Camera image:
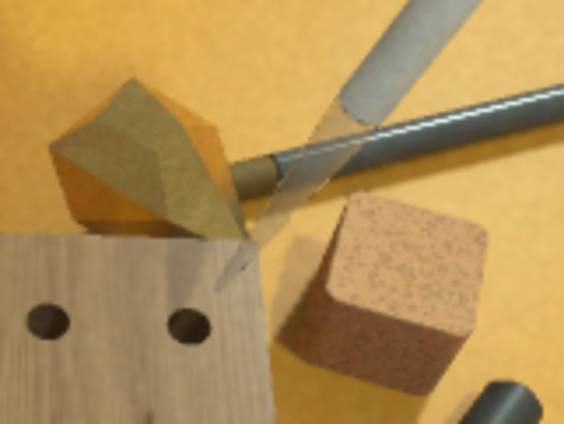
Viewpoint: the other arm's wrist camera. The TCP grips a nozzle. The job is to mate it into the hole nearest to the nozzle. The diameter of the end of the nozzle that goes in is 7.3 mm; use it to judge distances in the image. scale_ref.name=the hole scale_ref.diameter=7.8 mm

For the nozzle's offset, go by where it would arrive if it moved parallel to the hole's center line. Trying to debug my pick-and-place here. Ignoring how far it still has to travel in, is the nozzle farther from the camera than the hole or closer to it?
Closer

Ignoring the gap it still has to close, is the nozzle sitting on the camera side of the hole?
Yes

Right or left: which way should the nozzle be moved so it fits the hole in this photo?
left

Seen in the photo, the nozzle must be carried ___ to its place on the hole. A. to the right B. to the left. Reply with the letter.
B

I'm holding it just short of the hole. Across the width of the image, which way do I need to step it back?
To the left.

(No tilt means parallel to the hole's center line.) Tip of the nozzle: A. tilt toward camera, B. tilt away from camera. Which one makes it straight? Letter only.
B

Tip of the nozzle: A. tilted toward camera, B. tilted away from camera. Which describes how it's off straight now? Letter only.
A

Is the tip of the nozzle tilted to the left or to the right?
The tip is tilted to the left.

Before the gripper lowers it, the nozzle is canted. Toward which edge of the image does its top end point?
Right

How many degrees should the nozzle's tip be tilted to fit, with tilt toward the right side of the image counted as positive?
17°
